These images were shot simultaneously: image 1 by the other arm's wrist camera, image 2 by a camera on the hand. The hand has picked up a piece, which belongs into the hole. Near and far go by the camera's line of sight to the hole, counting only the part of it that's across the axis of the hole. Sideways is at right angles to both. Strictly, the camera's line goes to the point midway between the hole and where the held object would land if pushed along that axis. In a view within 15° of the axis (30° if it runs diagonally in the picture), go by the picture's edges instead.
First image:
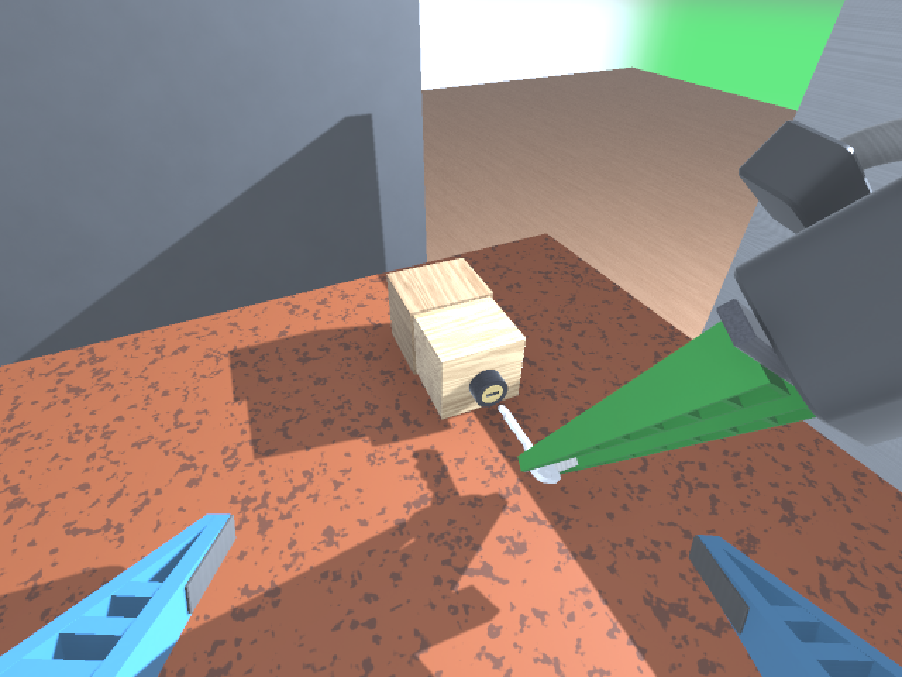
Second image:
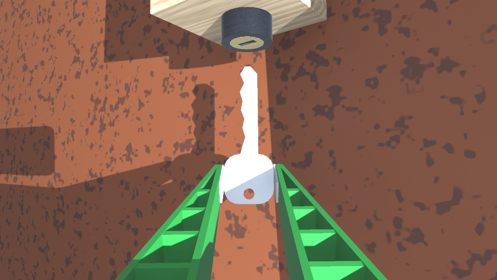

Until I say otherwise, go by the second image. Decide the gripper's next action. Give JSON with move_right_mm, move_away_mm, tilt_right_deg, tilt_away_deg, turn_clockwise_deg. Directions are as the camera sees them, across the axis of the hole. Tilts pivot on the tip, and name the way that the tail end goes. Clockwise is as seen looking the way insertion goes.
{"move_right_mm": -0.2, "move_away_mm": -0.2, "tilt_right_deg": 0, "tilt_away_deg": 0, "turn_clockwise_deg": -36}
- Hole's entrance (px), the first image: [492, 394]
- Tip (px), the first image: [500, 406]
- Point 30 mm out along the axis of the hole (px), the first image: [518, 432]
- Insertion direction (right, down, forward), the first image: [-0.39, -0.59, 0.71]
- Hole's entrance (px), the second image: [246, 43]
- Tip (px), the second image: [247, 67]
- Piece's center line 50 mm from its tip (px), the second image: [249, 198]
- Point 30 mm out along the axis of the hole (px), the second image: [247, 119]
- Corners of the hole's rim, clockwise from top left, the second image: [236, 44], [253, 39], [257, 41], [240, 46]
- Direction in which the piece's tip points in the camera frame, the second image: [-0.01, -0.99, 0.12]
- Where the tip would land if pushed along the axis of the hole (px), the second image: [247, 43]
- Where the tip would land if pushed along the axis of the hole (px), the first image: [492, 394]
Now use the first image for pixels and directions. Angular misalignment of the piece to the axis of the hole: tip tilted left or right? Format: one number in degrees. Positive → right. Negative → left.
0
